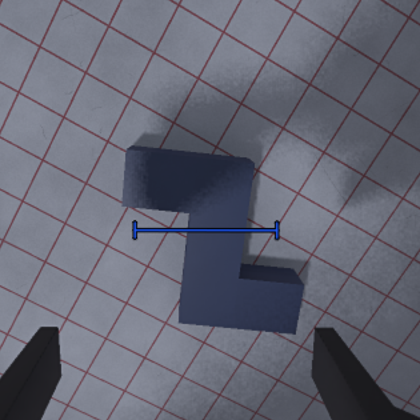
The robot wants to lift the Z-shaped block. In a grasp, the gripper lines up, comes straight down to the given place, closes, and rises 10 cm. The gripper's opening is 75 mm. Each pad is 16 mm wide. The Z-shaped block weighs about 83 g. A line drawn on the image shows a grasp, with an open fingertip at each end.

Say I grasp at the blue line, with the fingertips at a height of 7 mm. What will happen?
It's held firmly, and lifts cleanly.
